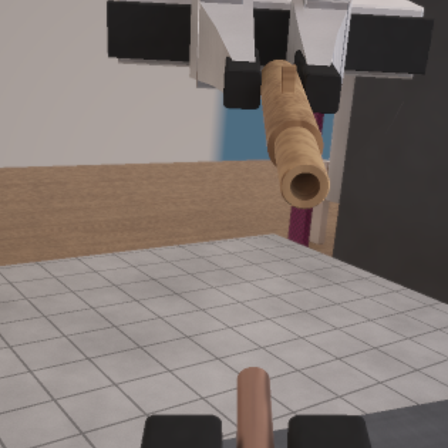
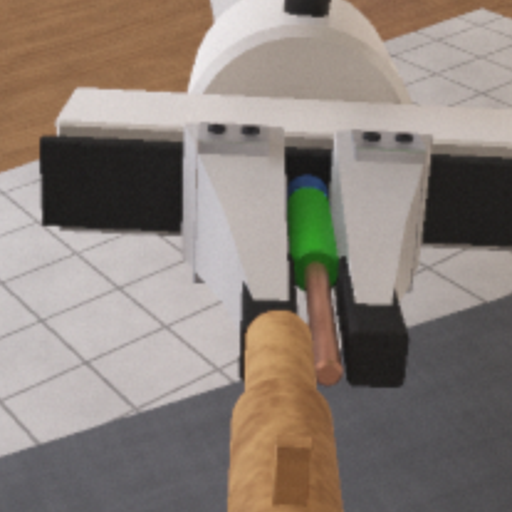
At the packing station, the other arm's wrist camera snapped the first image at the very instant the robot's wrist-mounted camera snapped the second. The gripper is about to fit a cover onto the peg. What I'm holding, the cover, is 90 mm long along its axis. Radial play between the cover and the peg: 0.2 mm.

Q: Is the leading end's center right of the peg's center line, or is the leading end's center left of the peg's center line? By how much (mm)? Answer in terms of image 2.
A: Left, 7.1 mm
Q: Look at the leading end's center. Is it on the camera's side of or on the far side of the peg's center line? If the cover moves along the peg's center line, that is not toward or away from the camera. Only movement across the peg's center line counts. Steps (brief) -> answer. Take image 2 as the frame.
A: Image 2: leading end at [278, 339], peg at [328, 374]
Image 1: leading end at [305, 186], peg at [253, 377]
Let g be the gap along the axis, d the offset away from image 2's camera, and s the offset to the right in image 2
s ≈ -7.1 mm
In image 2 it looks -5.7 mm out along the axis: 0.46 g + 0.89 d + 0.04 s = -5.7
In image 1 it looks 34.1 mm out along the axis: 0.62 g - 0.77 d + 0.13 s = 34.1
Solving: g = 29.8 mm, d = -21.5 mm
So: Camera's side
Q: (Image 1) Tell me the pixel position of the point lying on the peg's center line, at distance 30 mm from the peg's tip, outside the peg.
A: [250, 281]
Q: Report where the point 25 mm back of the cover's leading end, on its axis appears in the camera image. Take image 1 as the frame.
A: [294, 144]
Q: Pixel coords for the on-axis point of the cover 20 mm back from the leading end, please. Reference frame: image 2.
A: [281, 409]
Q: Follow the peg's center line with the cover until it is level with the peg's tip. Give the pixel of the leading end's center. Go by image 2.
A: [276, 261]
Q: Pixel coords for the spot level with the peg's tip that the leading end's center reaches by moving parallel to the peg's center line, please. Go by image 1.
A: [323, 263]
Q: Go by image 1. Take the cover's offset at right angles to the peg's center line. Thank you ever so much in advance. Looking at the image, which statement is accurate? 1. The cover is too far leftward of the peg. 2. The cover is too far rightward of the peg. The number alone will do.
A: 2
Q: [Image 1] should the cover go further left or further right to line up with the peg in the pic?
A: further left
